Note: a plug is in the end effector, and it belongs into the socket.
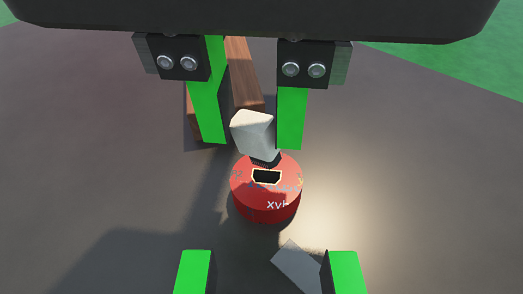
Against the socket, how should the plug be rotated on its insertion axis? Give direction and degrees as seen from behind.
Anticlockwise 23°

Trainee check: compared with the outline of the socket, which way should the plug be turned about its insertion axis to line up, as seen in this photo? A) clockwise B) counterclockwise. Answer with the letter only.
B

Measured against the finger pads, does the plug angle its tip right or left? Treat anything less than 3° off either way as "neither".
right

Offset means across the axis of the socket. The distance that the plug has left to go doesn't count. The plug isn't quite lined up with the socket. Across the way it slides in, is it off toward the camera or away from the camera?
toward

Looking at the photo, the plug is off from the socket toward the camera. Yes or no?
Yes

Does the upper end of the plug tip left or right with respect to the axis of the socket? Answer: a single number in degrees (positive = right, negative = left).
-12

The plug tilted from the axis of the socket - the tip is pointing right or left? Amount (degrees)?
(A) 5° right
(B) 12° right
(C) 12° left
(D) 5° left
B
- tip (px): [265, 160]
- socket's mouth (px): [266, 176]
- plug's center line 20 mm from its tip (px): [255, 135]
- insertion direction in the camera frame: [0.03, 0.65, 0.76]
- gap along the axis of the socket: 18.7 mm
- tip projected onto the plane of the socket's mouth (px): [265, 180]
